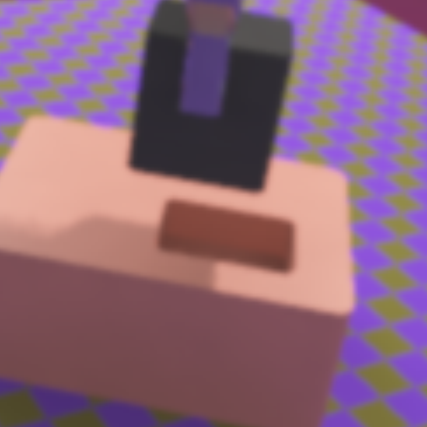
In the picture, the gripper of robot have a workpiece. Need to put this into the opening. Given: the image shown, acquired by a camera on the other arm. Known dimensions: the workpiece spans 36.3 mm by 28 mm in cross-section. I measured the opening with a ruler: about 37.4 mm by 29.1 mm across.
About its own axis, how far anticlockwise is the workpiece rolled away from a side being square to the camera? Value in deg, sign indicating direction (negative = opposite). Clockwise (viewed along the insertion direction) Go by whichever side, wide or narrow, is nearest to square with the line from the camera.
0

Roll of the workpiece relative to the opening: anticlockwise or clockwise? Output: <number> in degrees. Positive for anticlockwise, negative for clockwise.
0

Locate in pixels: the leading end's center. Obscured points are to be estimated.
[198, 159]

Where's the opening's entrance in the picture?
[227, 234]

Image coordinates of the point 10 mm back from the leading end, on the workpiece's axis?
[204, 126]

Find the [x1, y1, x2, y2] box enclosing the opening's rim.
[153, 196, 295, 276]

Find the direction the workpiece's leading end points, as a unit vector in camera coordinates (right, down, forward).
[-0.13, 0.89, 0.44]

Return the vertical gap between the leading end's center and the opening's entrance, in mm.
21 mm

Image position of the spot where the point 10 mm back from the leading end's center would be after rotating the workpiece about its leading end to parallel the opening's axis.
[204, 126]

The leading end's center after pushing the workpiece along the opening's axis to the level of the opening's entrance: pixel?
[187, 225]
